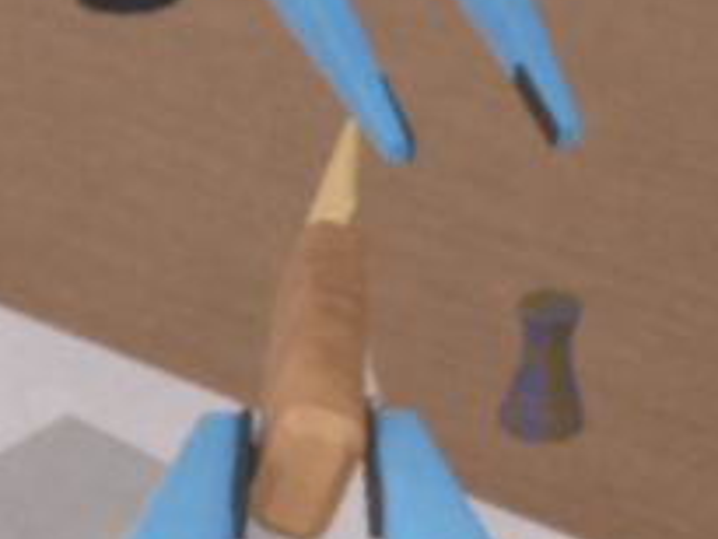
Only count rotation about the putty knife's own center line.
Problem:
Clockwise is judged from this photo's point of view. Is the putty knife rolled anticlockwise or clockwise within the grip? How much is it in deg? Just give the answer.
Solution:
clockwise, 22 deg
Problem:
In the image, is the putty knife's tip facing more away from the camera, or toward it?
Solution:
away
